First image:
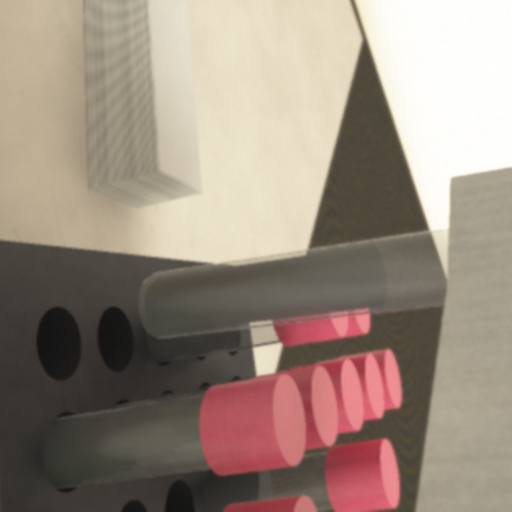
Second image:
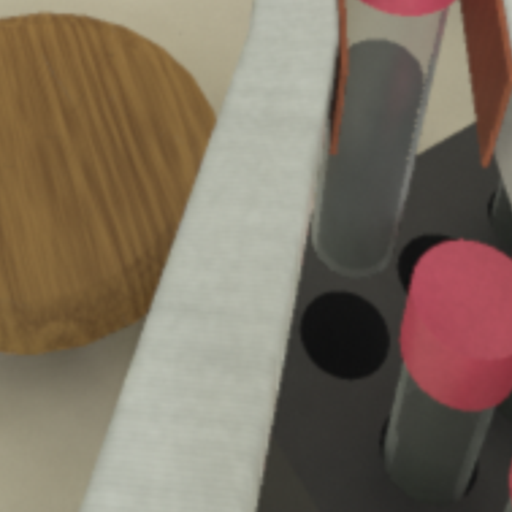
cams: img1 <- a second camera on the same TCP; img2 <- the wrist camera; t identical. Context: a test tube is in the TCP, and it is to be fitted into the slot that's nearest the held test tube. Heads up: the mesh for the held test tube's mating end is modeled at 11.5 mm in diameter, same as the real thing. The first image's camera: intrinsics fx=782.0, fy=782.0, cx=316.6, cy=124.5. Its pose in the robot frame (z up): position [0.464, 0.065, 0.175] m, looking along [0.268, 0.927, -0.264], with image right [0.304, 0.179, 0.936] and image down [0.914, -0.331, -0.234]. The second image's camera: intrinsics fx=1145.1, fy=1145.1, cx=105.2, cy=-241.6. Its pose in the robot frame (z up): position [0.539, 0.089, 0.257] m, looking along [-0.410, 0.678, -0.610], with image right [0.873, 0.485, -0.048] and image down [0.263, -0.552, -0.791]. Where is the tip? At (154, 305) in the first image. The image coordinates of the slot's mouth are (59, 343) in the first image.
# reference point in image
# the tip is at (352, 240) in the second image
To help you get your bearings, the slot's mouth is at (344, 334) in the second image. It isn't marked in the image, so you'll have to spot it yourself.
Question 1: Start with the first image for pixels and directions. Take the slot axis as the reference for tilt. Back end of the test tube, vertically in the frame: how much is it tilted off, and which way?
3°, down
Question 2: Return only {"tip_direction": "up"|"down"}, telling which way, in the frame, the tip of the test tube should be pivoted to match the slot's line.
{"tip_direction": "down"}
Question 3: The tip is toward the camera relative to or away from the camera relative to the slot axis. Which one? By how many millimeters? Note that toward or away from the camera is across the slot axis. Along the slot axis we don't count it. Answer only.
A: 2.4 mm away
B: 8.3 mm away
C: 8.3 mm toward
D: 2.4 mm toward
A
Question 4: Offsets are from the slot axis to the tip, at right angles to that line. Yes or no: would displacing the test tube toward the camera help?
Yes
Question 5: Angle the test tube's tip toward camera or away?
toward
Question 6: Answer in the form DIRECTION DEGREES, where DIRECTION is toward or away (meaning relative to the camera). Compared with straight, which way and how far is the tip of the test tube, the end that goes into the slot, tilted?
away 3
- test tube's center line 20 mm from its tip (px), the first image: (257, 292)
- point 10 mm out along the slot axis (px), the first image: (108, 334)
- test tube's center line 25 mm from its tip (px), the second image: (368, 147)
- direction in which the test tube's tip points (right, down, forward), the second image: [0.06, 0.75, 0.66]
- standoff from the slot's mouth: 18.5 mm
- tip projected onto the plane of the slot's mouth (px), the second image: (341, 306)
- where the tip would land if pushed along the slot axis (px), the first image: (65, 323)
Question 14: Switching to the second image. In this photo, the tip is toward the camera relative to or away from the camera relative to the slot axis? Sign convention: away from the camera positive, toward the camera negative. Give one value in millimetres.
3.9
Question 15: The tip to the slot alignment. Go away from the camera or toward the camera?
toward
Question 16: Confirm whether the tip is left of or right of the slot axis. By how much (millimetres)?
1.0 mm left
